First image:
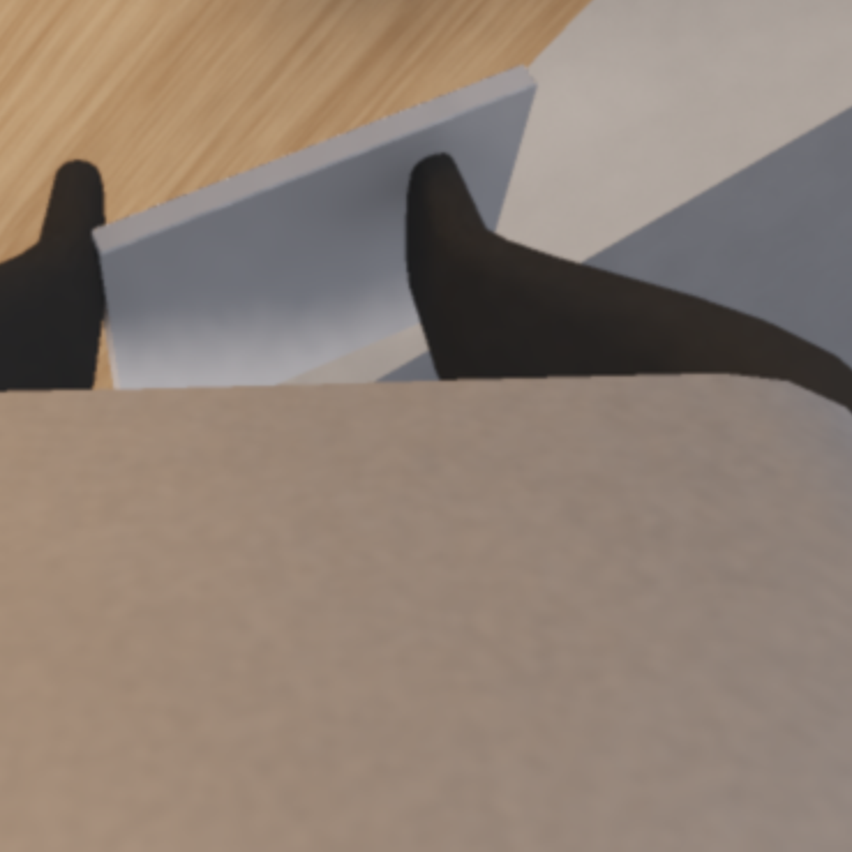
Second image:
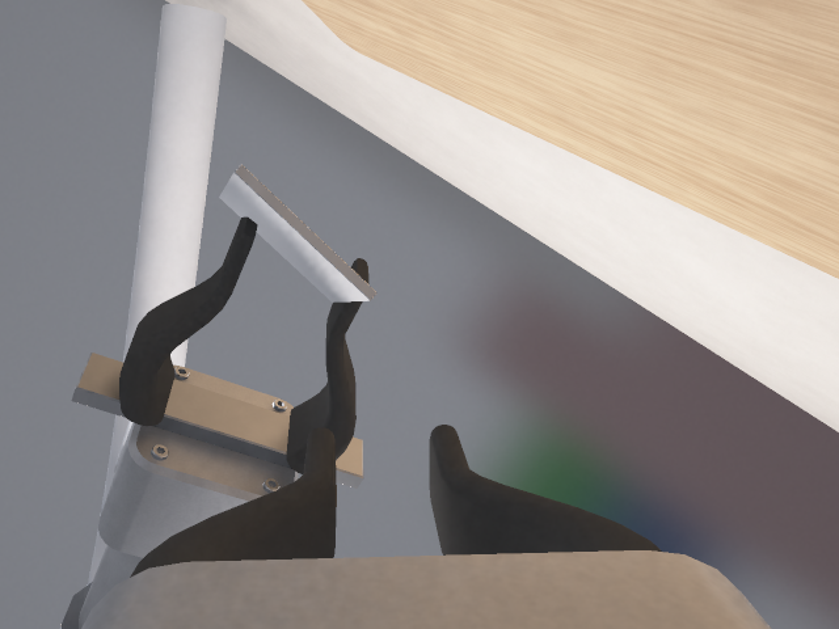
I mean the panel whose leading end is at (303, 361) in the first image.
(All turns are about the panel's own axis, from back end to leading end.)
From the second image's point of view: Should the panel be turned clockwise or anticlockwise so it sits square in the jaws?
anticlockwise
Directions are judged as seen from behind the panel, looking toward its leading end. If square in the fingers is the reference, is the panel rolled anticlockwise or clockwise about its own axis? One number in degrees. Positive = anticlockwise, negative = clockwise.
23
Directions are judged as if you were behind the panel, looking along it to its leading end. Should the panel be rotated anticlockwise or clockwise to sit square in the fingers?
clockwise
